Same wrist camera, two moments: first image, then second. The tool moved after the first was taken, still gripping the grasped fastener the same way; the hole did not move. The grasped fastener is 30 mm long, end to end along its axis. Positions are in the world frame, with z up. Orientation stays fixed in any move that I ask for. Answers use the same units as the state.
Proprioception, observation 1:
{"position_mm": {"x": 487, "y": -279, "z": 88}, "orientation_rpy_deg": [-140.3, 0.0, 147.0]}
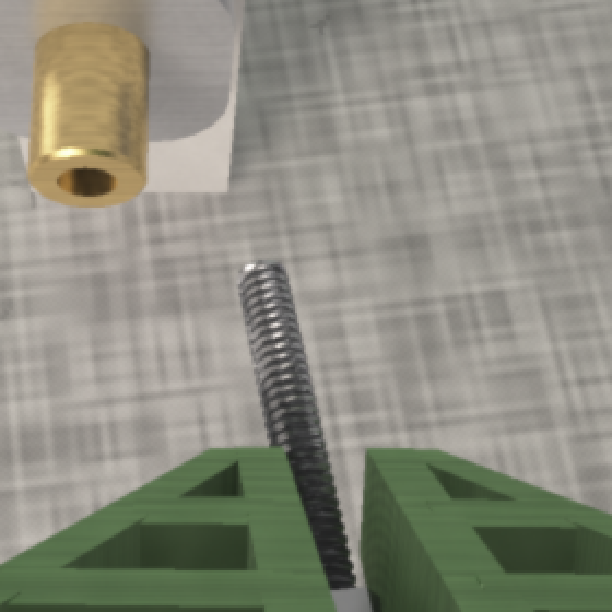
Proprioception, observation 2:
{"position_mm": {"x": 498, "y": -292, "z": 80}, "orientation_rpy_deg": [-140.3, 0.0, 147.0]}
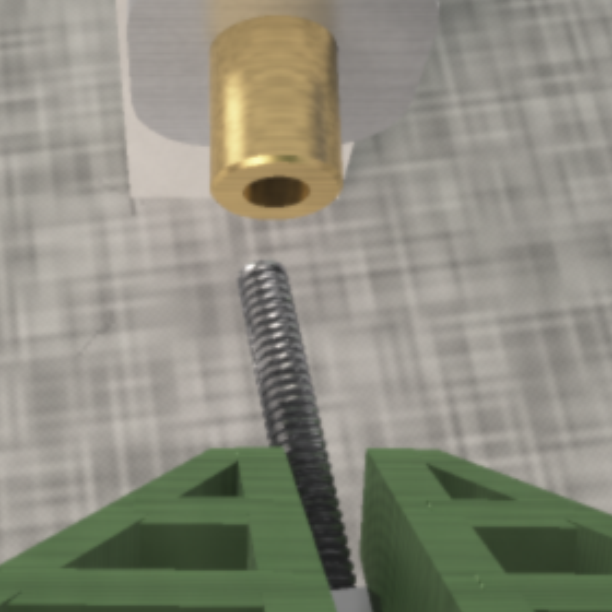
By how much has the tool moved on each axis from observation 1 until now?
{"x": 11, "y": -13, "z": -8}

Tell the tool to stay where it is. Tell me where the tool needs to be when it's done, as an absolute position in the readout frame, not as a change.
{"x": 498, "y": -292, "z": 80}

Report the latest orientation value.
[-140.3, 0.0, 147.0]
